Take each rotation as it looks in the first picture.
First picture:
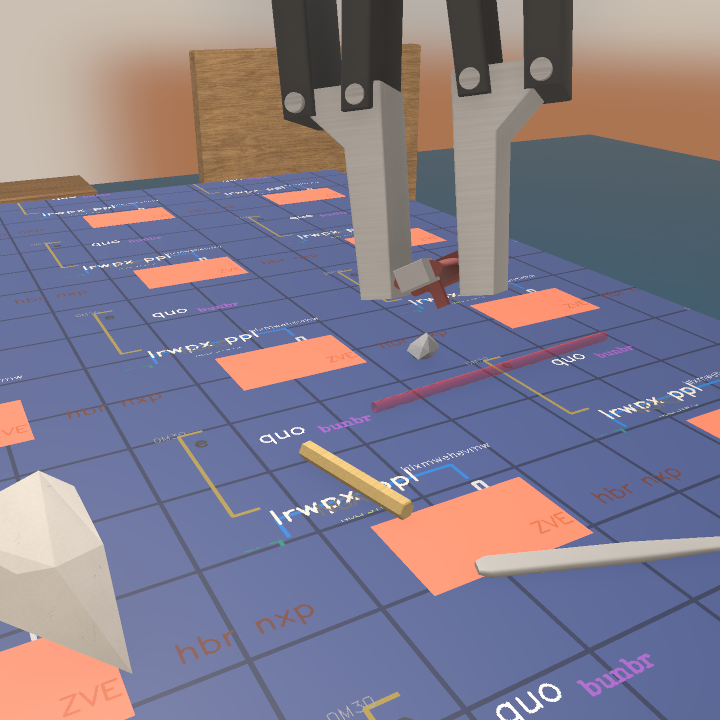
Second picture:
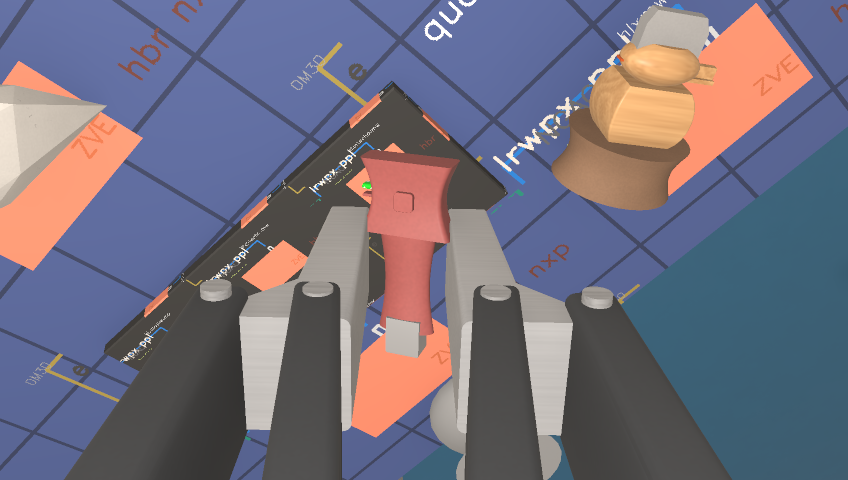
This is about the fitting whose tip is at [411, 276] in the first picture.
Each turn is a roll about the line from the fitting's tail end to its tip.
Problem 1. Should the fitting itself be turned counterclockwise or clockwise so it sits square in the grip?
clockwise

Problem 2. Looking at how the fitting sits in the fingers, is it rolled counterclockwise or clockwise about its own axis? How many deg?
19.7° counterclockwise
